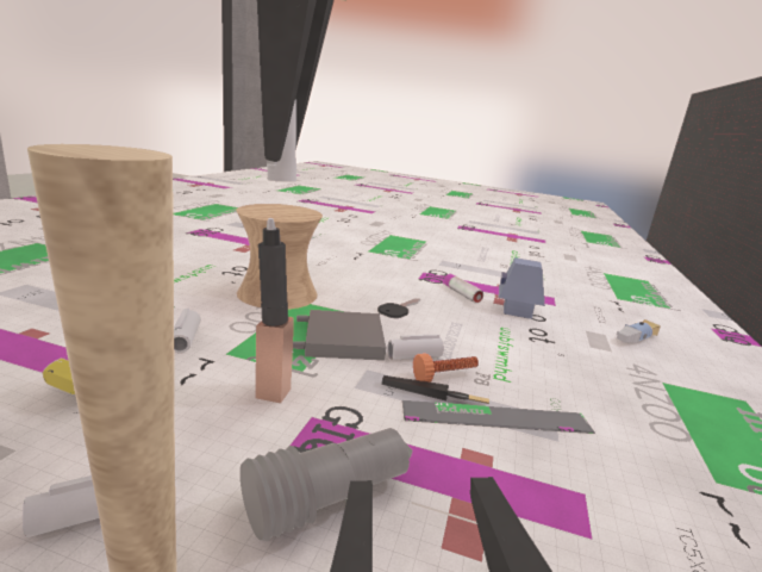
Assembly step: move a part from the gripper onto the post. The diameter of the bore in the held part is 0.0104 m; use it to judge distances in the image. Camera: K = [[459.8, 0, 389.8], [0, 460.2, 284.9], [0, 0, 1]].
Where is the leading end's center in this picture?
(281, 180)
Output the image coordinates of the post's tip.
(270, 218)
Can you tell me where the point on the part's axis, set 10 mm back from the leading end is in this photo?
(281, 160)
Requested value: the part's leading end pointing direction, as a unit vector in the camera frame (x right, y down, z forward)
[-0.05, 0.96, 0.28]
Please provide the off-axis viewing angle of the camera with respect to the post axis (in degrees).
79
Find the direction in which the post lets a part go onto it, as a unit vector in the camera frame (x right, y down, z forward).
[-0.04, 0.94, 0.33]
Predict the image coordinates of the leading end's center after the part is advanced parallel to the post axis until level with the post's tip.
(283, 219)
